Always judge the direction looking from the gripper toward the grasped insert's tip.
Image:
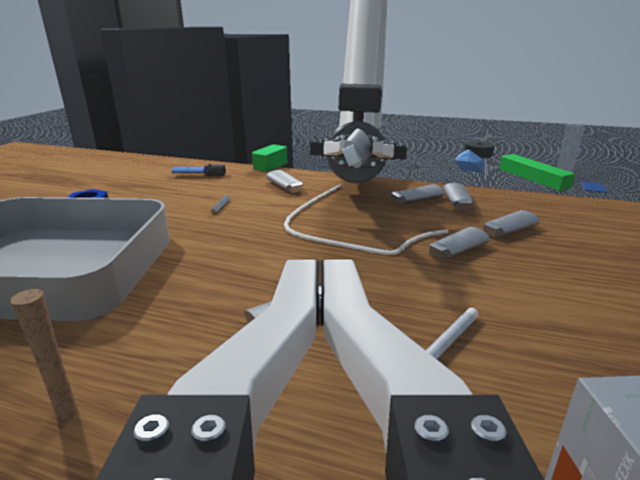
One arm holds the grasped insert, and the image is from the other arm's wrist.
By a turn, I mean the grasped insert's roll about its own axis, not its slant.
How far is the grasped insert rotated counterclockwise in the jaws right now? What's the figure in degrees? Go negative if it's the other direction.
-28
